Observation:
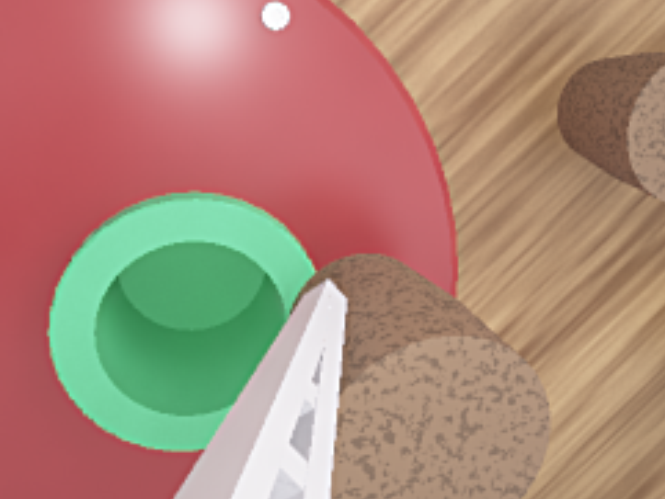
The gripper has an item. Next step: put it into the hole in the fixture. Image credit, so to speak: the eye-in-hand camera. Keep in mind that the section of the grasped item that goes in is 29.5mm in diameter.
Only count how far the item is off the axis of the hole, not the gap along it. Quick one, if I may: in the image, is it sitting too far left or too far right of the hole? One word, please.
right
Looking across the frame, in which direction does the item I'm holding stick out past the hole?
To the right.
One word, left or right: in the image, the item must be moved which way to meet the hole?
left
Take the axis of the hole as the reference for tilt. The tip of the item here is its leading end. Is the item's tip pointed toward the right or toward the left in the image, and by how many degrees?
Toward the left, 2°
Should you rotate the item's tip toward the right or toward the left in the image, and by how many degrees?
Toward the right, 2°
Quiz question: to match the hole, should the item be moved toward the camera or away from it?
Toward it
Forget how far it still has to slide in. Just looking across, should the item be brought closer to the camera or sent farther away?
closer
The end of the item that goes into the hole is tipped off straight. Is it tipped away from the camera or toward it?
toward
